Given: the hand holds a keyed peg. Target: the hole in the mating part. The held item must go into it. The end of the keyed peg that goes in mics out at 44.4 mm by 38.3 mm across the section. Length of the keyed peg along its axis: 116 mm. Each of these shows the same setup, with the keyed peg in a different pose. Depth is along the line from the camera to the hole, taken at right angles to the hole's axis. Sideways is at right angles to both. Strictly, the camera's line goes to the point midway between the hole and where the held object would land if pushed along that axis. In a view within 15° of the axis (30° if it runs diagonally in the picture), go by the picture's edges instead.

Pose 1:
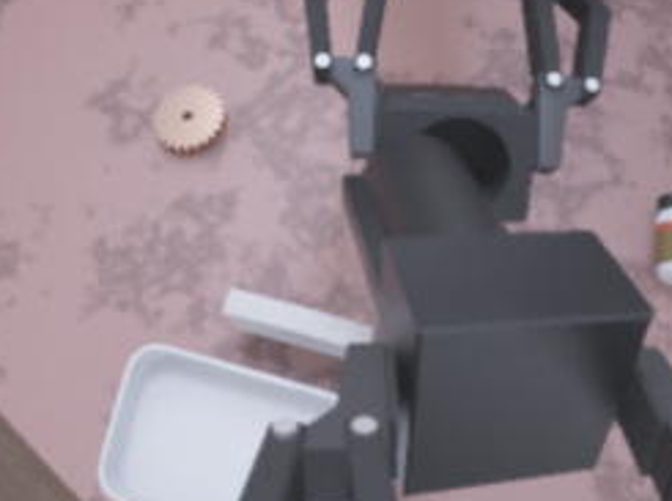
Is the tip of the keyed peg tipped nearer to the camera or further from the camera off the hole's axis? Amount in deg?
Nearer, 11°
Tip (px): (411, 181)
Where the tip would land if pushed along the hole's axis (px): (410, 175)

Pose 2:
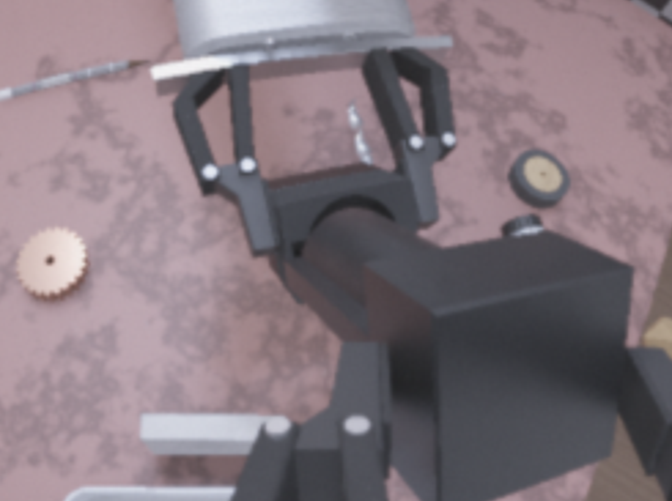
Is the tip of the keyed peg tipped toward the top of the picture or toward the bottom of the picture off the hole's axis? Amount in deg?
0°
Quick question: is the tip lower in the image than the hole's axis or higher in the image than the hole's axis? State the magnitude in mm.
Lower, 0.1 mm
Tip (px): (350, 258)
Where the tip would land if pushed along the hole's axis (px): (332, 243)

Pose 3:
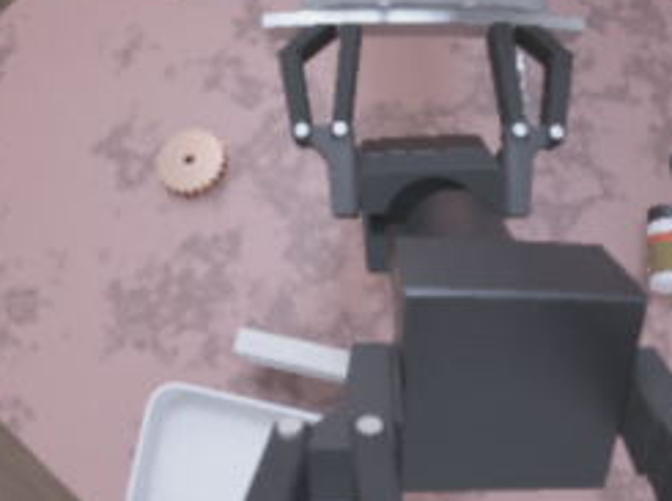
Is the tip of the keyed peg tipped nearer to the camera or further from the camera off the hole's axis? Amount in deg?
Further, 5°
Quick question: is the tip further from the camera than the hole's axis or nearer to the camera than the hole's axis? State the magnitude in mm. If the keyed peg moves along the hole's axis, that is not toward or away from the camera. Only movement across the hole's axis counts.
Further, 2.4 mm
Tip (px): (453, 237)
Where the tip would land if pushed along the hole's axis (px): (449, 224)

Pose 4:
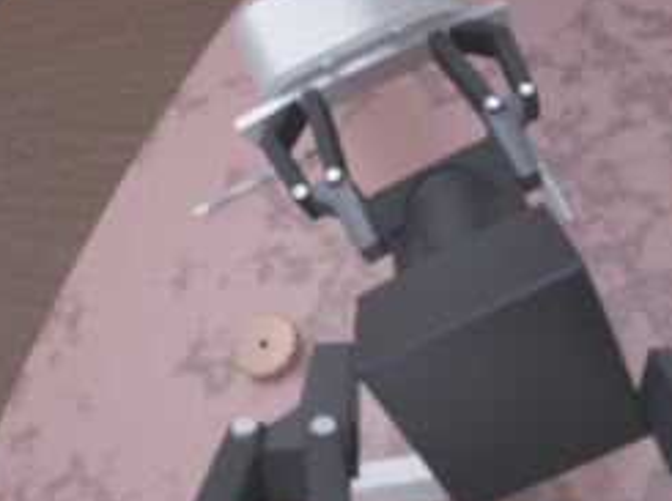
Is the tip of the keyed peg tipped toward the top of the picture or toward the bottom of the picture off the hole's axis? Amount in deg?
Up, 21°
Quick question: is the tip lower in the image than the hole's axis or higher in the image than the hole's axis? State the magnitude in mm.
0.0 mm
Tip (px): (455, 215)
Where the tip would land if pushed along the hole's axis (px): (454, 215)

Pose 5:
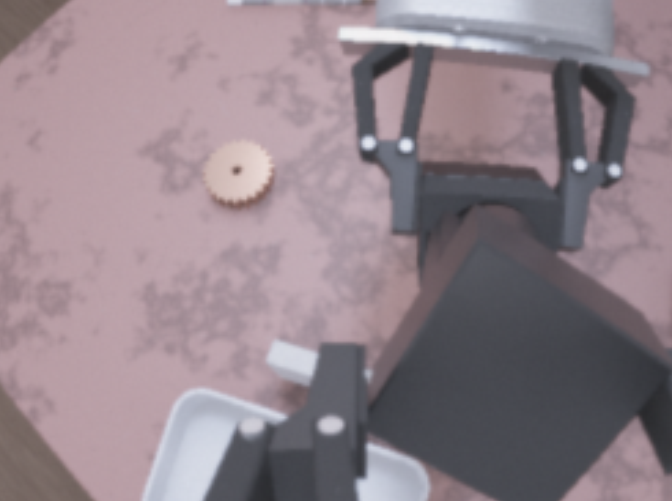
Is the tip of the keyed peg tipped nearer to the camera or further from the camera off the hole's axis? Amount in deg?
Further, 6°
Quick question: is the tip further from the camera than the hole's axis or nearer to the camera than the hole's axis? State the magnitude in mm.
Nearer, 2.2 mm
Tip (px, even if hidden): (494, 253)
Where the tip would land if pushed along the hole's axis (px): (490, 240)

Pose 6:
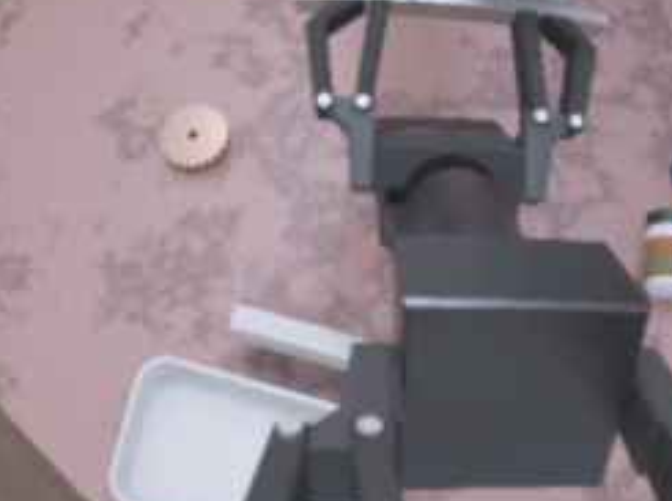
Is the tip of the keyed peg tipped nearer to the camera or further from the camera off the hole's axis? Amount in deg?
0°
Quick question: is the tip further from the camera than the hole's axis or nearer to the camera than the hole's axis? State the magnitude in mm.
0.0 mm
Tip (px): (456, 215)
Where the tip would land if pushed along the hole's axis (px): (450, 200)

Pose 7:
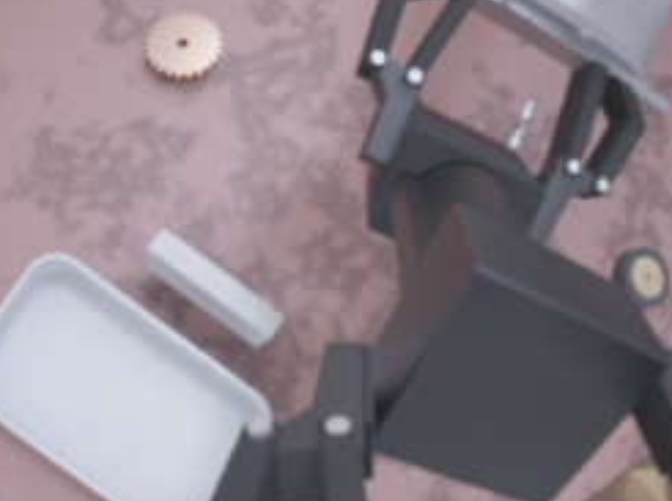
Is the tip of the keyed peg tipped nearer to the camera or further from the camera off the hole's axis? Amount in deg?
Nearer, 1°
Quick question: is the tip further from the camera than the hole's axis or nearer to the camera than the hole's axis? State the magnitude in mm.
0.0 mm
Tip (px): (457, 211)
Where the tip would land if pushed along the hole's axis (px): (457, 209)

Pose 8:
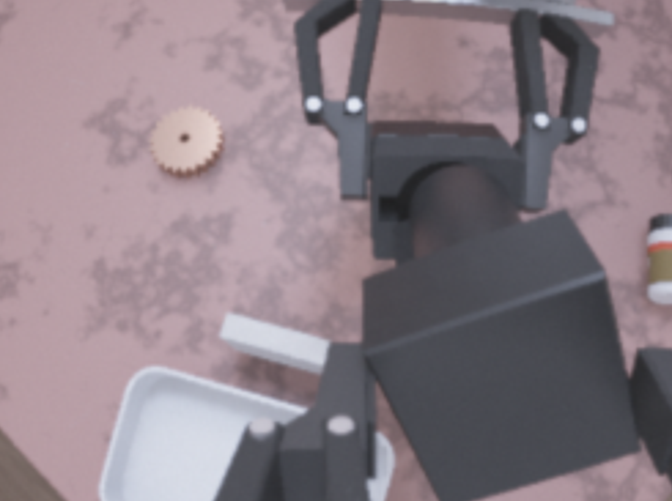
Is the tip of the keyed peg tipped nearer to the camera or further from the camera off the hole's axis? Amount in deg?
0°
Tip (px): (460, 212)
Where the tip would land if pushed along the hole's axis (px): (459, 209)
